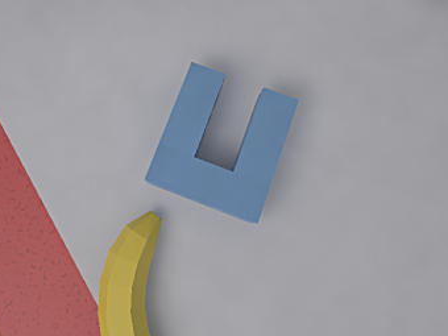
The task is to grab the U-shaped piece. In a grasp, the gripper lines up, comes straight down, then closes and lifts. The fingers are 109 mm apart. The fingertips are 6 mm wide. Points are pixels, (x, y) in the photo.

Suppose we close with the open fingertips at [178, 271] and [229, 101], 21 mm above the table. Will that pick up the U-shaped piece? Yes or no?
Yes
